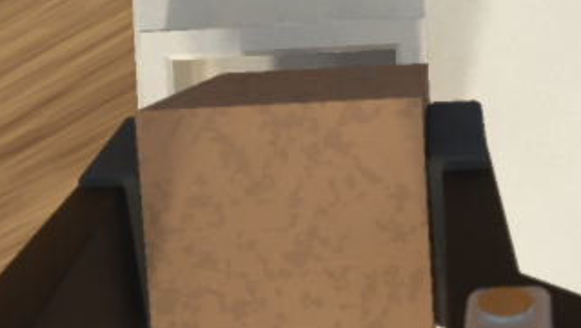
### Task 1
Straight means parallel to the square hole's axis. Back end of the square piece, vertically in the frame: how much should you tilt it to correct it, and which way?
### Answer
4°, up
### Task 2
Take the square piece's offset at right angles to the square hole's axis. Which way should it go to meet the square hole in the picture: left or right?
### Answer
Left
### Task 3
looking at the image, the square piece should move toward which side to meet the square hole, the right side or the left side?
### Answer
the left side
